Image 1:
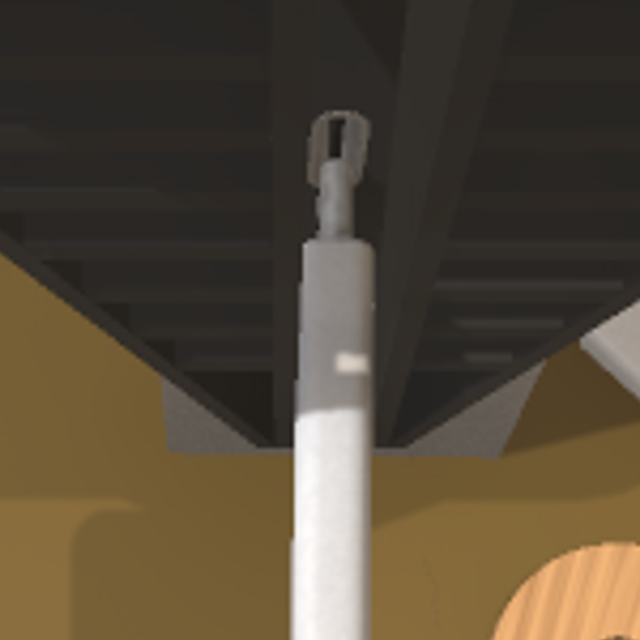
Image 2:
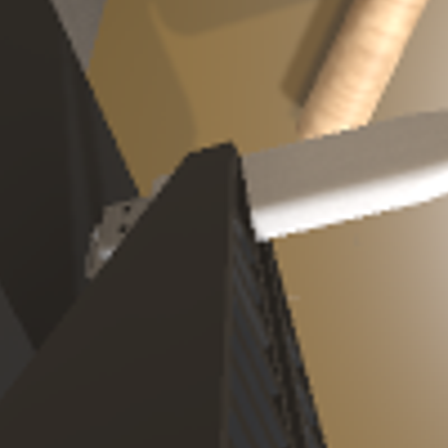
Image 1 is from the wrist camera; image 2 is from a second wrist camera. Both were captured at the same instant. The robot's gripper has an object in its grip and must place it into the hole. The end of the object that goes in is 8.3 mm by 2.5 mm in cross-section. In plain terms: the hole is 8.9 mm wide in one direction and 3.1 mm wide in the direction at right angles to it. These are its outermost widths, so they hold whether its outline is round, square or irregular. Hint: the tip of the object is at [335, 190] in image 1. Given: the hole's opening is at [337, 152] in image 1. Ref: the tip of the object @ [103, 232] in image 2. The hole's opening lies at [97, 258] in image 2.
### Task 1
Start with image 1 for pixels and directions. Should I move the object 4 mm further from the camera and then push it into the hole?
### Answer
Not yet. That move goes the wrong way. Swing the object's back end 2° further from the camera, pivoting on its tip. Twist it 2° clockwise, as seen from its back end. Move the object 4 mm nearer to the camera. Then guide it straight in.
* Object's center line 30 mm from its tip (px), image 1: [330, 569]
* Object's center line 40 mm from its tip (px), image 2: [417, 156]
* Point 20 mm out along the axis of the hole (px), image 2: [253, 213]
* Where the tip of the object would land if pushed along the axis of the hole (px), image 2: [101, 233]
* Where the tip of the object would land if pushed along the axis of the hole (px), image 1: [335, 186]
